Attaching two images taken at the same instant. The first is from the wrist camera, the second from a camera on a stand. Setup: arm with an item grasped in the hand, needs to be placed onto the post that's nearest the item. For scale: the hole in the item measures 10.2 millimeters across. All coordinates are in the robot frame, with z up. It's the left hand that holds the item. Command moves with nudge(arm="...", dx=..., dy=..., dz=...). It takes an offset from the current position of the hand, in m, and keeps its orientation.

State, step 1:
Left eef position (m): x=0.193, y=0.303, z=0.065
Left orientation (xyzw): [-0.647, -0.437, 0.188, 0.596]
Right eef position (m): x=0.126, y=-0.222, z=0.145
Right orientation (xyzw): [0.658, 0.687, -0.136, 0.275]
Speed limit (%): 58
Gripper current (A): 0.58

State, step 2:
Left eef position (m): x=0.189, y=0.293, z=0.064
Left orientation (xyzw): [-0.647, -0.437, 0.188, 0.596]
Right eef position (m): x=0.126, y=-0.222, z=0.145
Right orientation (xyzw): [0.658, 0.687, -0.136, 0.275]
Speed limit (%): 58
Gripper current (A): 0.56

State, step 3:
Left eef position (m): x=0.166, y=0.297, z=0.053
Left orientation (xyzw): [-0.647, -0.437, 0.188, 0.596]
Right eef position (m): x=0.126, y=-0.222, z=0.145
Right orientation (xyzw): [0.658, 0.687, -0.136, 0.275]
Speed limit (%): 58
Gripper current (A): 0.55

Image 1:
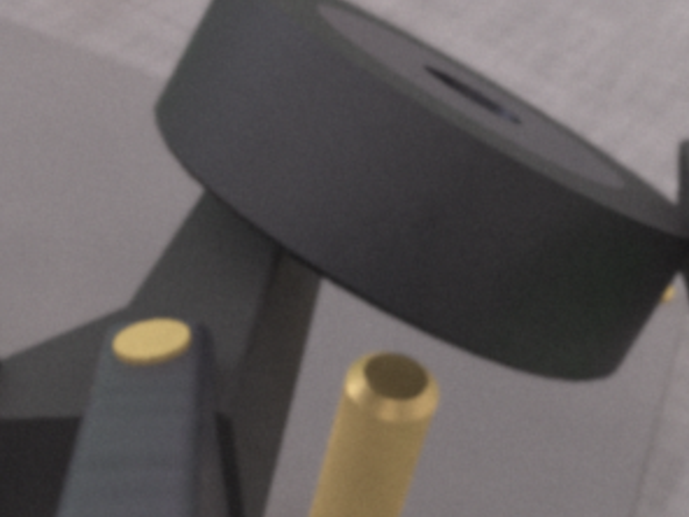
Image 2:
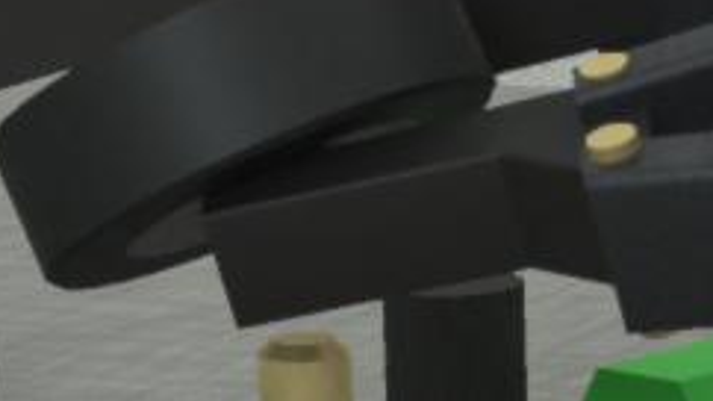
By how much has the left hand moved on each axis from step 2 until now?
x=-0.023, y=0.004, z=-0.011
